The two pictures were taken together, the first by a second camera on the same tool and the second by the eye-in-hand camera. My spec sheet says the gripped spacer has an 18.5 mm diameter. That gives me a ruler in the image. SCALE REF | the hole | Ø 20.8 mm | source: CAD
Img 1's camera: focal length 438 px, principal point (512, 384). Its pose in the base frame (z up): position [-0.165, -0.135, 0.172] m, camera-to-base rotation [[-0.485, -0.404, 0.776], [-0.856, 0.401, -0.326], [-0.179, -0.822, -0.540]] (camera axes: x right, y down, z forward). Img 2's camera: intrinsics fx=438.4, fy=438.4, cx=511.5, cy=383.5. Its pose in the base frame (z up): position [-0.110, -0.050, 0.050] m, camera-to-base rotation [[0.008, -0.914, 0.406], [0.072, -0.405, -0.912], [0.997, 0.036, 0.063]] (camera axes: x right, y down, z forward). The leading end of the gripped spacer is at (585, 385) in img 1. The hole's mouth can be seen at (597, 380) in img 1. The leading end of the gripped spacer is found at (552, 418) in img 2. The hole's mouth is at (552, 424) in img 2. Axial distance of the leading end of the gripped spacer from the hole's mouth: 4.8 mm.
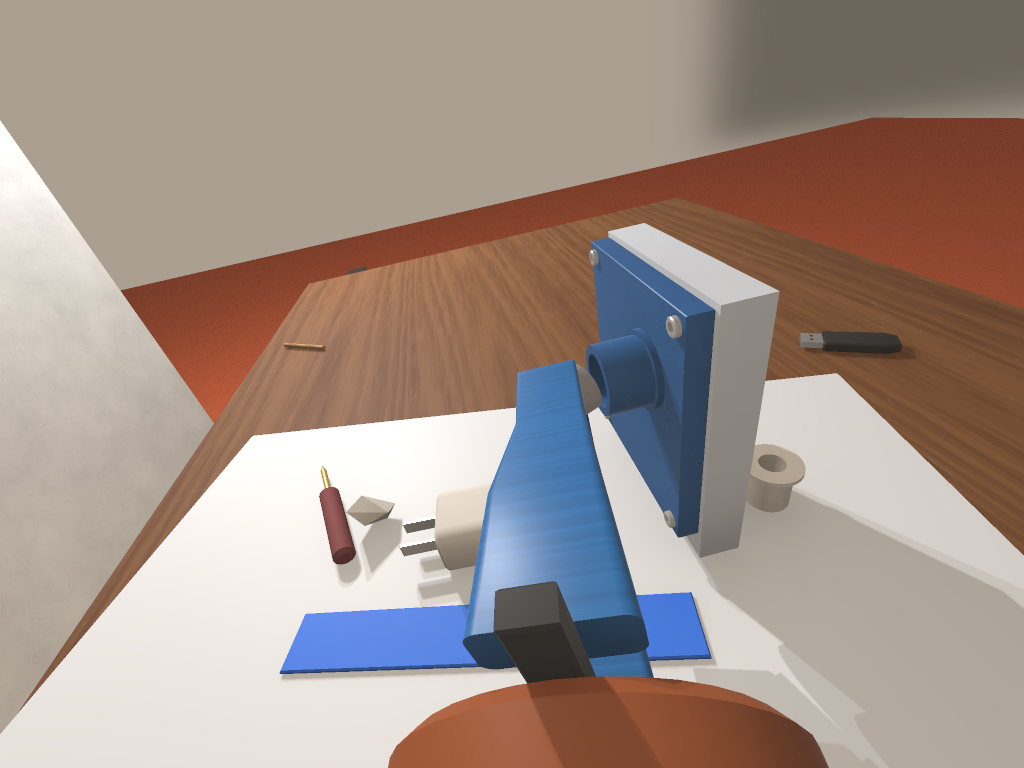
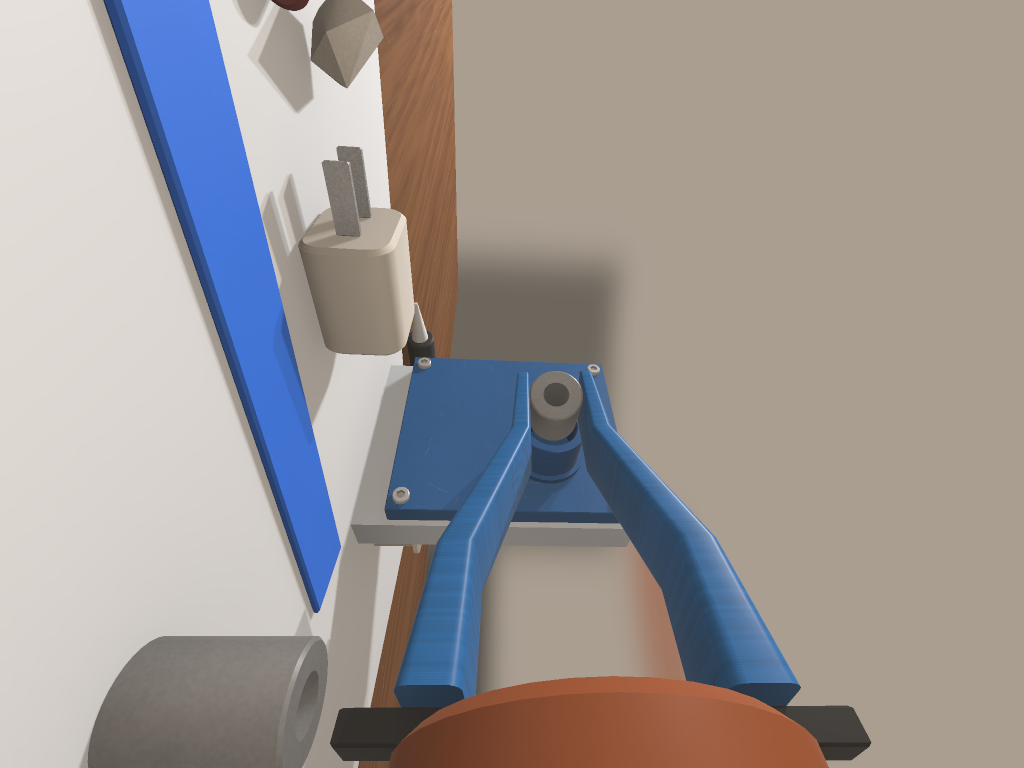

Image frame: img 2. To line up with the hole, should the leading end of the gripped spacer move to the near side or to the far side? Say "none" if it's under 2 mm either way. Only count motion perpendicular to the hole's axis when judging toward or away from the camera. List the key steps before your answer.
Img 2: leading end at (552, 418), hole at (552, 424)
Img 1: leading end at (585, 385), hole at (597, 380)
Let g be the gap along the axis, d the offset away from img 2's camera, and s the offset to the right in img 2
s ≈ -0.4 mm
In img 2 it looks 2.5 mm out along the axis: 0.64 g + 0.77 d = 2.5
In img 1 it looks 4.6 mm out along the axis: 0.97 g + 0.15 d - 0.17 s = 4.6
Solving: g = 4.8 mm, d = -0.7 mm
Final answer: none
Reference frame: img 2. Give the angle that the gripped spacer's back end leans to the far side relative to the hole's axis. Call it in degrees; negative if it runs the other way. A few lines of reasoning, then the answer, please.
Leading end at (552, 418)
20 mm back along its center line: (555, 399)
If it were straight, that would be at (560, 382)
The difference has a component of 14.4 px to the near side
At about 1.99 px/mm, that's 14.4 / 1.99 = 7.2 mm
Its back end leans asin(7.2 / 20) = 21° that way, so its leading end points to the far side
Final answer: -21
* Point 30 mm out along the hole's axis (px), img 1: (519, 399)
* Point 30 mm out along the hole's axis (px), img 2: (563, 371)
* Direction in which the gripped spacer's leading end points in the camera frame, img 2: [0.03, 0.40, 0.91]
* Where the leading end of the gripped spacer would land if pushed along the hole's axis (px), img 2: (551, 425)
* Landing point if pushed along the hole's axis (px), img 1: (597, 382)
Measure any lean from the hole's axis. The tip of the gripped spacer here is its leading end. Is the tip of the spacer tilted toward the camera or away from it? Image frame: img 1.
away
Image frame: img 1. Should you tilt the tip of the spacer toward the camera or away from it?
toward
